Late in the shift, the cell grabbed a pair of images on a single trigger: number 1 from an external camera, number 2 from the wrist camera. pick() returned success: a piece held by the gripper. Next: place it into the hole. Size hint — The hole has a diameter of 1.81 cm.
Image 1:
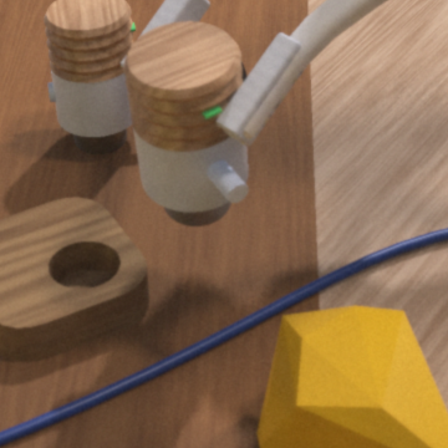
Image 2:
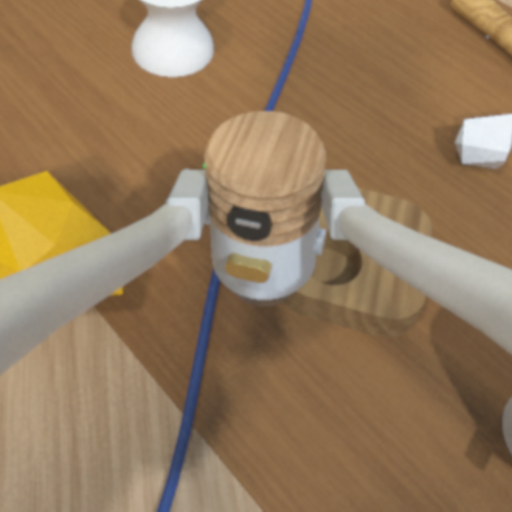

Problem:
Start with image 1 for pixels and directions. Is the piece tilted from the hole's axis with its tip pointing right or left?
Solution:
right
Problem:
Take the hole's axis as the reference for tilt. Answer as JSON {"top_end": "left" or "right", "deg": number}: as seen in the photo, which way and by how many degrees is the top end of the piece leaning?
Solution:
{"top_end": "left", "deg": 3}
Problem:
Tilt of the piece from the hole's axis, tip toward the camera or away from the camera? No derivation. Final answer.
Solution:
away
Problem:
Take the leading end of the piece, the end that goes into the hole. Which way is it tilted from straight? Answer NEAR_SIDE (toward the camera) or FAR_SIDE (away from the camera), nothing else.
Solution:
FAR_SIDE
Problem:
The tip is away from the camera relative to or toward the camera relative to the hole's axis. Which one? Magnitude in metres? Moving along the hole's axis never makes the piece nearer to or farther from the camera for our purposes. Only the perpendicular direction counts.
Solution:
0.0045 m toward
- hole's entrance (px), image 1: [84, 264]
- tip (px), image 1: [197, 203]
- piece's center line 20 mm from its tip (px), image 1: [190, 140]
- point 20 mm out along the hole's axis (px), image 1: [76, 201]
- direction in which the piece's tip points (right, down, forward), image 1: [0.17, 0.72, 0.67]
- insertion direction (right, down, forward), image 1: [0.13, 0.81, 0.58]
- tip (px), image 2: [263, 280]
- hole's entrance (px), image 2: [331, 257]
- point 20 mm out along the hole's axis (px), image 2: [342, 217]
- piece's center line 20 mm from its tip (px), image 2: [264, 226]
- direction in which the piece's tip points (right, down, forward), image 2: [0.00, 0.75, 0.66]
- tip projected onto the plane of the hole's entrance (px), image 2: [258, 317]
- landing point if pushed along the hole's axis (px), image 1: [201, 266]
